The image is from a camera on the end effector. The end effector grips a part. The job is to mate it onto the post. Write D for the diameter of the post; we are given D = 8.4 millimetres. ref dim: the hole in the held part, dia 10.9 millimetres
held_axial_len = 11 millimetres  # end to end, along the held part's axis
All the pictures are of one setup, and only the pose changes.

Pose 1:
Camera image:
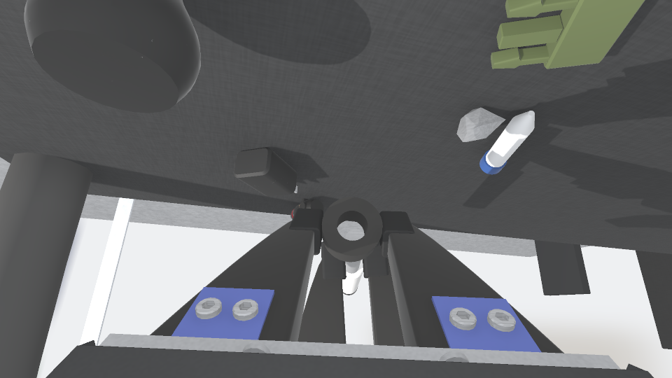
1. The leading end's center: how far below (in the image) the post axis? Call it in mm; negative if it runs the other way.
-0.1

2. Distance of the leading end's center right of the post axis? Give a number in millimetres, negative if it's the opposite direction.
-2.4

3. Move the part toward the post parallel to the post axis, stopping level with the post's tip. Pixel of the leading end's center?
(349,239)

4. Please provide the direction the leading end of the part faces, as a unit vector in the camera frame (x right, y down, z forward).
[-0.03, 0.39, 0.92]

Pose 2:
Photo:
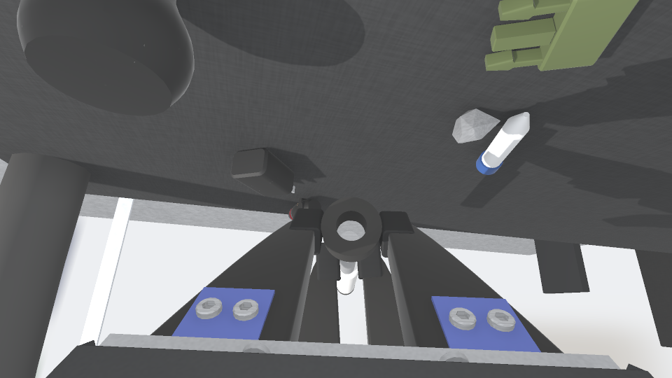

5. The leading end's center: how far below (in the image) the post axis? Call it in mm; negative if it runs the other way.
-0.6

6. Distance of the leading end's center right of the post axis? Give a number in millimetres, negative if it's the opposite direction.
0.4

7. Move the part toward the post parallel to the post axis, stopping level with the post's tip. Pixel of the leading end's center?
(350,239)

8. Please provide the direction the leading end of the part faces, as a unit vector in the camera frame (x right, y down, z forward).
[0.02, 0.38, 0.92]

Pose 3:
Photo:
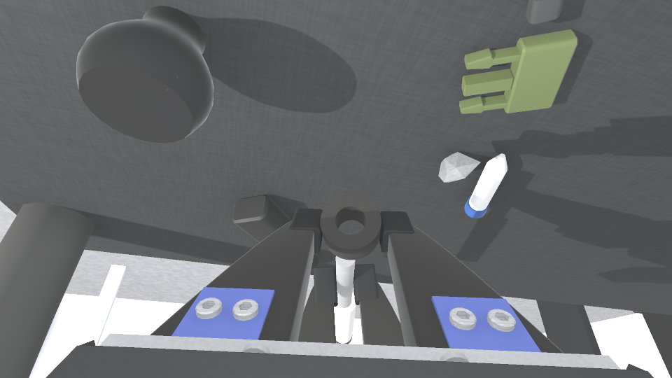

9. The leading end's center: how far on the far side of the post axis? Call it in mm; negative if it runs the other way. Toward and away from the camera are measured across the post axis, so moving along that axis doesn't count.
0.7

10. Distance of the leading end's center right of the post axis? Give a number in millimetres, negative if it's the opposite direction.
1.9

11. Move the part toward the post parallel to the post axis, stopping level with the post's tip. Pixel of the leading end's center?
(350,256)

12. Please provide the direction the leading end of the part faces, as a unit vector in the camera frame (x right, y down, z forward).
[0.07, 0.50, 0.86]

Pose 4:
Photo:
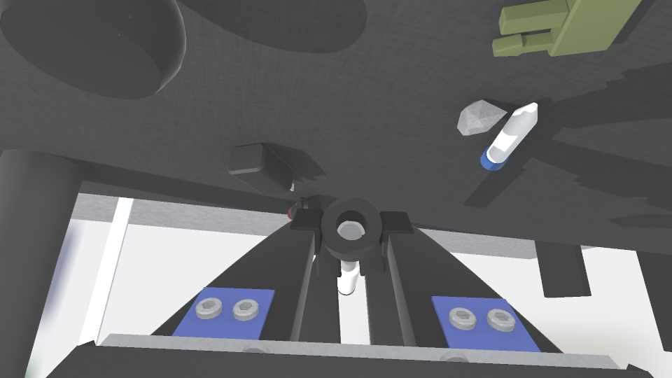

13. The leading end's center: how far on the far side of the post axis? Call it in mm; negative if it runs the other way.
0.0

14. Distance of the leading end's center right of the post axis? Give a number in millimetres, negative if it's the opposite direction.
0.0

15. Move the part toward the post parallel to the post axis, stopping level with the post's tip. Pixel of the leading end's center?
(350,234)

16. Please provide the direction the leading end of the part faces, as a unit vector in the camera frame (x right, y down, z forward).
[0.02, 0.40, 0.92]

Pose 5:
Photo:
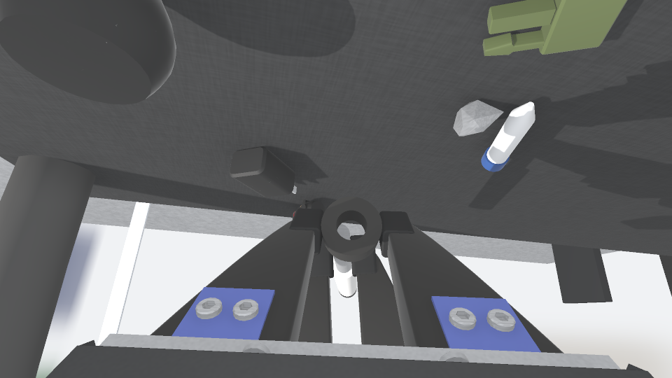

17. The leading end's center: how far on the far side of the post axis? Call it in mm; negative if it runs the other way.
-0.7

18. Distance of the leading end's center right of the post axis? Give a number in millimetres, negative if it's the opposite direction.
4.5

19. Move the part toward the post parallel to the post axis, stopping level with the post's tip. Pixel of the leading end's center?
(350,234)

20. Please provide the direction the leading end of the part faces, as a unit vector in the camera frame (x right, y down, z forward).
[0.02, 0.40, 0.92]

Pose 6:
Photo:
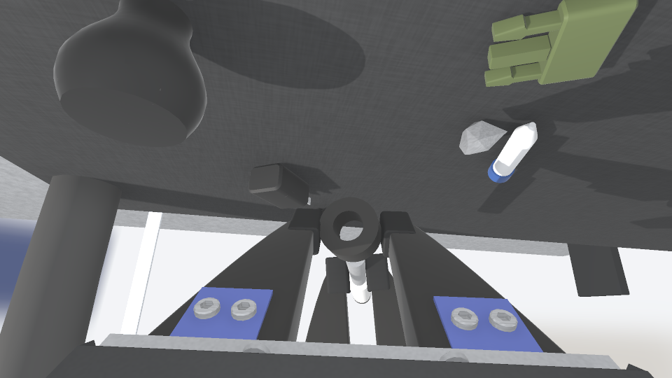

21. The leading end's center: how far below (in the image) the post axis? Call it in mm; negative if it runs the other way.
-4.8

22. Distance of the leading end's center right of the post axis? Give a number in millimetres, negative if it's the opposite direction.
0.4

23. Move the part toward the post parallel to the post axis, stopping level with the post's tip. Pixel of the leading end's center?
(355,245)

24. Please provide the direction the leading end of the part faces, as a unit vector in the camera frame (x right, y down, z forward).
[0.23, 0.39, 0.89]

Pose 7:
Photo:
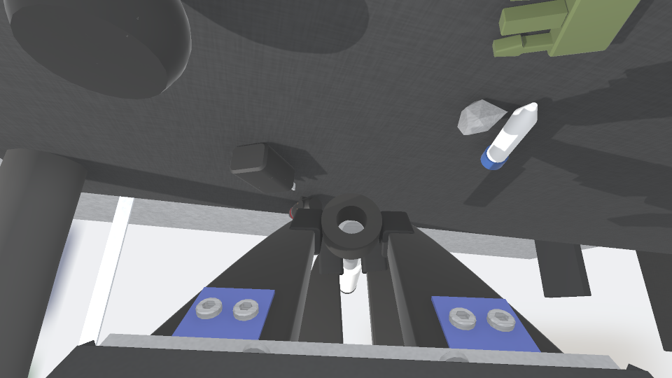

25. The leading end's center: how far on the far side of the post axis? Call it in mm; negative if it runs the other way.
-1.2

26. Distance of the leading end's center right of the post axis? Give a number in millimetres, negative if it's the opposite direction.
-0.8

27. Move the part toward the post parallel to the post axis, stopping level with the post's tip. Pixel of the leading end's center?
(350,234)

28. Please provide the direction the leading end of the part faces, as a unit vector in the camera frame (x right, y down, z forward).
[0.01, 0.52, 0.85]

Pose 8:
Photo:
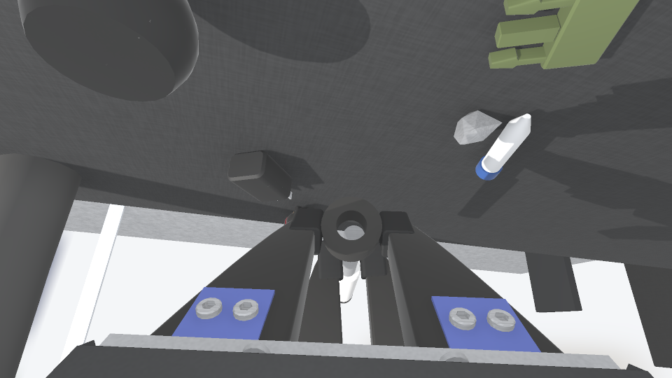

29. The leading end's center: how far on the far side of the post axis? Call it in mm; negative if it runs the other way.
-0.7

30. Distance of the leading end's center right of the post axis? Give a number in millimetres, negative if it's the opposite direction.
-1.4

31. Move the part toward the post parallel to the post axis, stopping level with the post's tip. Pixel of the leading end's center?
(350,236)

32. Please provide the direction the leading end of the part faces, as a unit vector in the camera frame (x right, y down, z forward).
[0.02, 0.40, 0.92]
